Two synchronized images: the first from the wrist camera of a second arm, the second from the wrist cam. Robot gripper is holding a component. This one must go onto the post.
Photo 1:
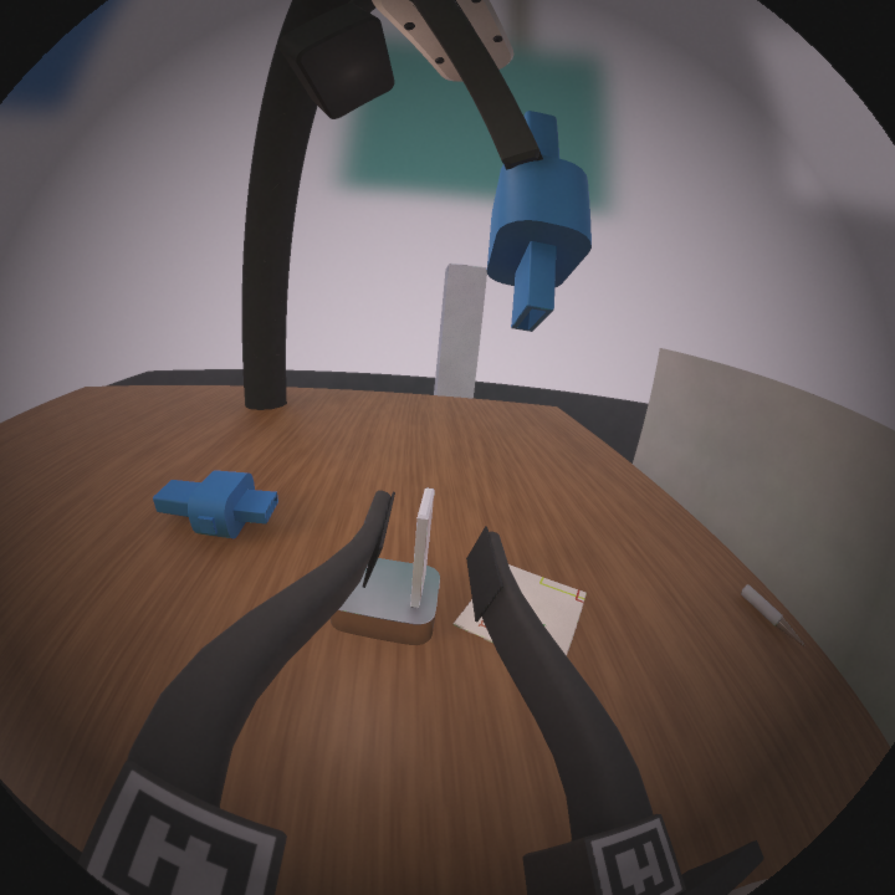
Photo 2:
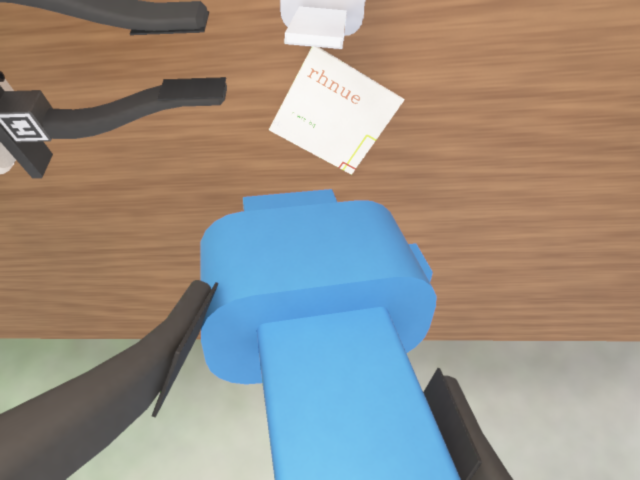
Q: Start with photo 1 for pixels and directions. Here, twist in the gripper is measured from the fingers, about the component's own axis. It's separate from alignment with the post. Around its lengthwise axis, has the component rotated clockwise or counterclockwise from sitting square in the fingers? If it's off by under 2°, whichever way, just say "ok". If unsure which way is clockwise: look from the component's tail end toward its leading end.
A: Counterclockwise

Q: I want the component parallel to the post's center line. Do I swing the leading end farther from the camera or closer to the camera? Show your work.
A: If it were straight, the component would be seen about 91° from end-on
It's seen about 108° from end-on
Its tail end leans 108 - 91 = 17° farther from the camera, so its leading end points closer to the camera
So: Farther

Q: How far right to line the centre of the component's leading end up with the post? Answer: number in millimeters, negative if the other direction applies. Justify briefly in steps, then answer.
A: Leading end at [530, 320], post at [426, 500]
Gap along the axis ≈ 73.7 mm
Pushed straight on, it lands at [498, 509]
Its miss has a component of 72.8 px right
Scale that way ≈ 2.48 px/mm
Offset = 72.8 / 2.48 = 29.4 mm
So: -29.4

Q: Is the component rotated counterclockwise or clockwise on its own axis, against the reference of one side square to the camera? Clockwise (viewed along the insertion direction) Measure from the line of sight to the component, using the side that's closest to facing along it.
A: Counterclockwise
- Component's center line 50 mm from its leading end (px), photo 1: [535, 203]
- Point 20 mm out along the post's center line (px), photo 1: [431, 455]
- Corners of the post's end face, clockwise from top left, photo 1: [425, 487], [434, 488], [427, 516], [418, 515]
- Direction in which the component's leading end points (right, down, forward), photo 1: [-0.12, 0.99, 0.08]
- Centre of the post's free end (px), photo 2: [313, 41]
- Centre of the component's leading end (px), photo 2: [288, 204]
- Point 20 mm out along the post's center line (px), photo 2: [308, 56]
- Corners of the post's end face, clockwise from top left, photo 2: [285, 34], [342, 39], [341, 48], [285, 43]
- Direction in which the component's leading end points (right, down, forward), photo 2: [-0.21, -0.63, 0.75]
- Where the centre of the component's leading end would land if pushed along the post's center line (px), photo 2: [310, 111]
